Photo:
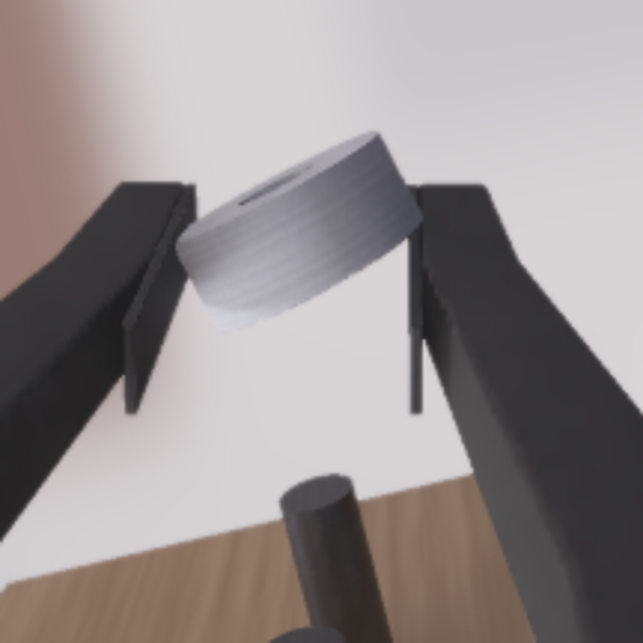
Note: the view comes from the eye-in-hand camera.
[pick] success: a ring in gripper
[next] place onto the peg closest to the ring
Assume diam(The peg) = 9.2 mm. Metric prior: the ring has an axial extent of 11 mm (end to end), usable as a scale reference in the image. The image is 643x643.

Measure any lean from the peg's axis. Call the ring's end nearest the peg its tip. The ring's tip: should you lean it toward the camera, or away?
away
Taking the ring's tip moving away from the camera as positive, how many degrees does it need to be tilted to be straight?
7°
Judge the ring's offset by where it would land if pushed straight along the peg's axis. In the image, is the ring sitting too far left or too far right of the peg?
Right
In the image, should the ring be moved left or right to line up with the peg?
Left
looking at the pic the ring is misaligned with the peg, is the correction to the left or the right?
to the left
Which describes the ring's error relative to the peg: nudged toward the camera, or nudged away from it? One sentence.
It's nudged toward the camera.
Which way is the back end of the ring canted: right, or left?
It's canted left.
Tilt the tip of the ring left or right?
Left
